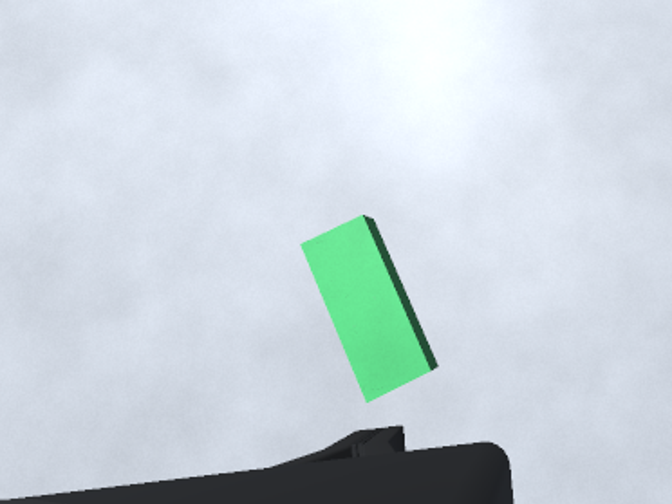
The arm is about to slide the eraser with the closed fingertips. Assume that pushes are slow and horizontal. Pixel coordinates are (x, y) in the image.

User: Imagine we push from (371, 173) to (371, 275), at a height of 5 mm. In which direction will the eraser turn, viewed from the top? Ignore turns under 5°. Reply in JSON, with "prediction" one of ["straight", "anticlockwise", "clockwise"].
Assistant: {"prediction": "straight"}
